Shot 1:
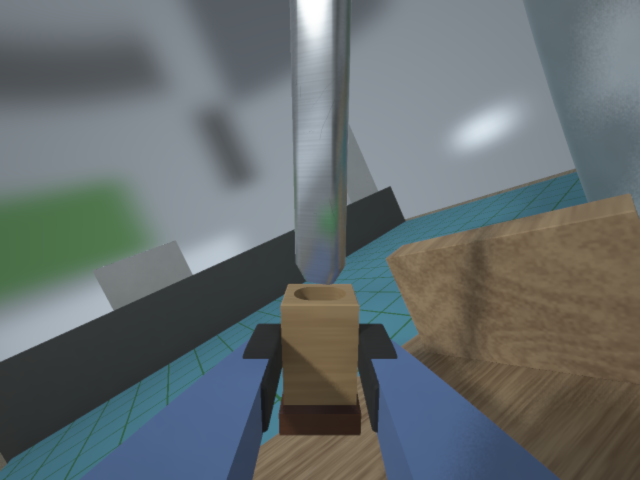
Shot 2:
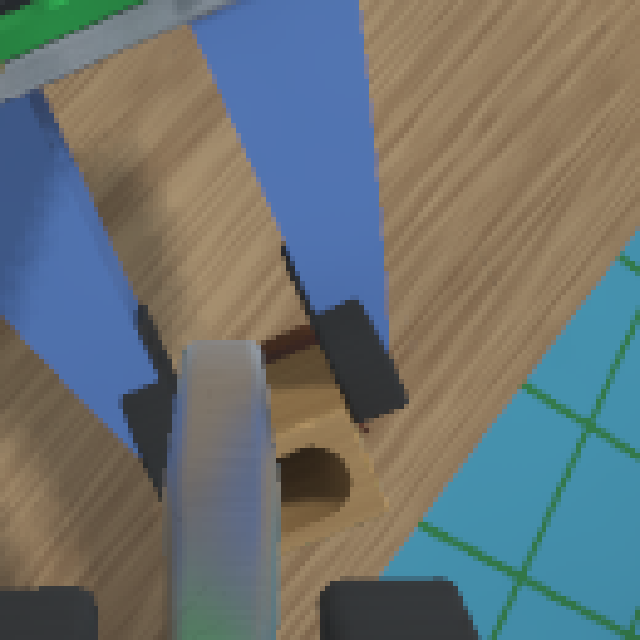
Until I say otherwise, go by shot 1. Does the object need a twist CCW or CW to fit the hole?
It needs a 22° twist CCW.
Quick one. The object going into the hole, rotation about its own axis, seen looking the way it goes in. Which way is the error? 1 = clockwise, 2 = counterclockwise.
1
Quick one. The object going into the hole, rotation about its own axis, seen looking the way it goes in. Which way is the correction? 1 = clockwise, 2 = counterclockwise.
2
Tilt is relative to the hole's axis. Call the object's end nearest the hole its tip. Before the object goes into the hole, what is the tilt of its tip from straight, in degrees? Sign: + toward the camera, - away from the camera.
-3°
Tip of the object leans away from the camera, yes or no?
Yes
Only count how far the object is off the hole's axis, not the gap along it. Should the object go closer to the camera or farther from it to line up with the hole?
Farther
